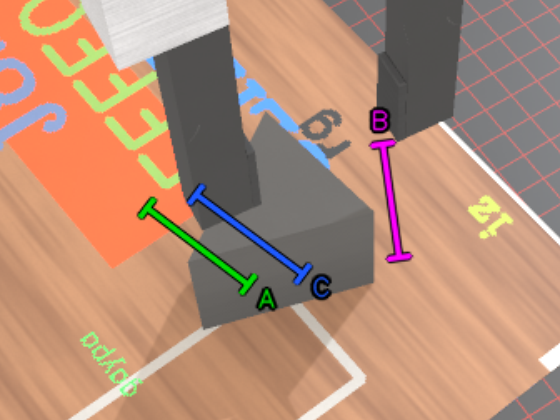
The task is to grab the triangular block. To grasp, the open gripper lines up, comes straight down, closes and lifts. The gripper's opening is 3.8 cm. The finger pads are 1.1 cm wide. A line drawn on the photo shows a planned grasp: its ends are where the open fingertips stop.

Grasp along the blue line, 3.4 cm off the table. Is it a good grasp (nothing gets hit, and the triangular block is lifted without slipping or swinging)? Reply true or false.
true
